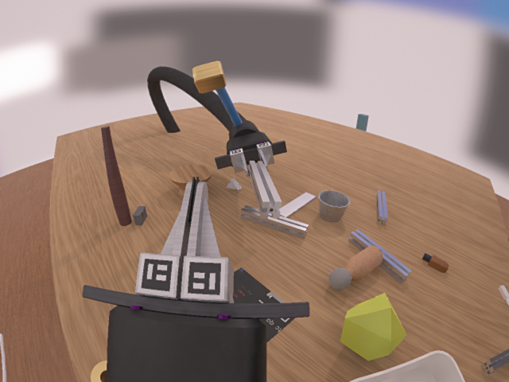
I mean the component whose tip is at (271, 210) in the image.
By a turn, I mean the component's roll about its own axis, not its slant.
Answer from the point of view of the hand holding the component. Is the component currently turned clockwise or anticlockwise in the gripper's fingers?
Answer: Anticlockwise

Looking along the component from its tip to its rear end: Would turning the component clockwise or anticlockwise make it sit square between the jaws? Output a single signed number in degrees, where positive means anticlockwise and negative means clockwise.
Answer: 16

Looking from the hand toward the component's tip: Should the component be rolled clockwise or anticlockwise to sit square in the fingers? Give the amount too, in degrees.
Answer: 16 degrees clockwise

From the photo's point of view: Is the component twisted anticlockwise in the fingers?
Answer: No
